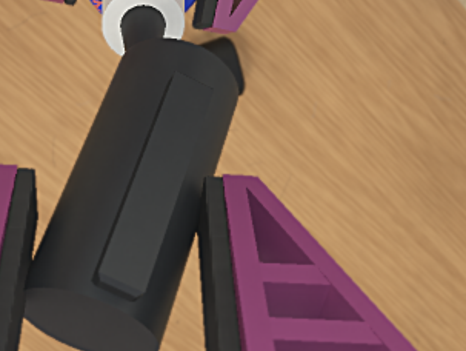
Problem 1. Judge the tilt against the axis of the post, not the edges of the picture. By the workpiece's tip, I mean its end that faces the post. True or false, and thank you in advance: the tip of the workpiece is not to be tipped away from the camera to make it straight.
False

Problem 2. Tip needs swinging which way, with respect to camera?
Away from the camera.

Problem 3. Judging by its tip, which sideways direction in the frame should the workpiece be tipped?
Left

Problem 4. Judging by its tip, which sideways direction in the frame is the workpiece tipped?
Right

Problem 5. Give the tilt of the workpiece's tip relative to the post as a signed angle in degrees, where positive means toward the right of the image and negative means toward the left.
+17.5°

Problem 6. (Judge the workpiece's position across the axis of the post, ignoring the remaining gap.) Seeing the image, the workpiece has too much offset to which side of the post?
The right

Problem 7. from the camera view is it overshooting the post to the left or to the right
to the right

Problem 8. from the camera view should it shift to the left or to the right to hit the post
to the left
